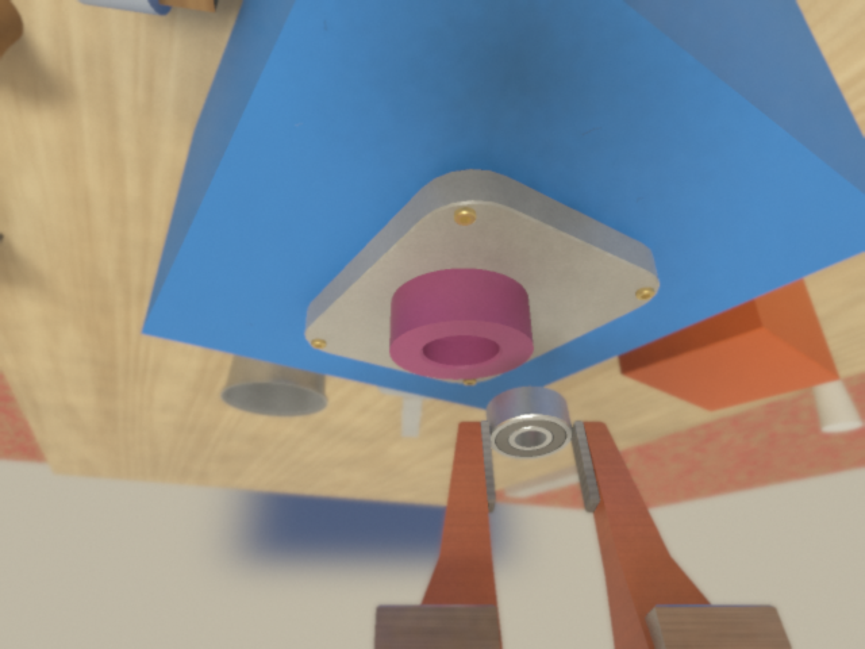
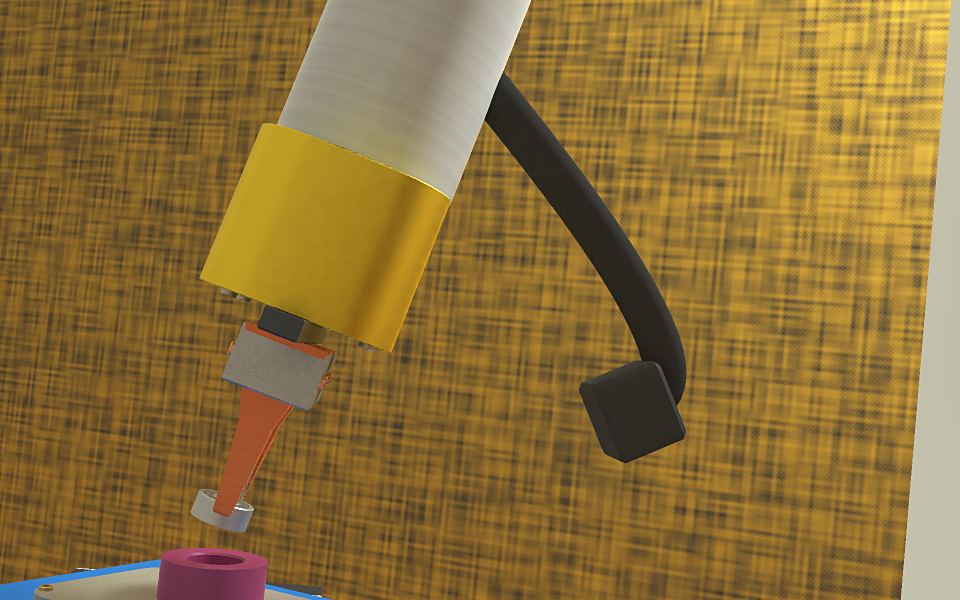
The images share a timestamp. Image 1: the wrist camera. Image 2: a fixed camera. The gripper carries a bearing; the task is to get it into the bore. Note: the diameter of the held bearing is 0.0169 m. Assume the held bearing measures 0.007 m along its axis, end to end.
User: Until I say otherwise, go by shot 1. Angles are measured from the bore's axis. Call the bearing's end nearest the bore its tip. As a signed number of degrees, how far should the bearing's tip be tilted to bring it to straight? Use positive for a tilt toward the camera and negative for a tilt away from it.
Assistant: +15.3°

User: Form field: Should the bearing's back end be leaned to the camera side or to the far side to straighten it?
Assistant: The back end should be leaned 15.3° to the far side.

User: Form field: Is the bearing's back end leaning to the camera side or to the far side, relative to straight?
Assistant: The back end leans 15.3° to the camera side.

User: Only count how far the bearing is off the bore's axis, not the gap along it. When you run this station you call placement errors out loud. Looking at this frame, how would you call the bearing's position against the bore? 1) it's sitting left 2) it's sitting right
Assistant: 2

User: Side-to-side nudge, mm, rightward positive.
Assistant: -13.2 mm

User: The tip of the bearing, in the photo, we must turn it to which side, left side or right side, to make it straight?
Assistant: right
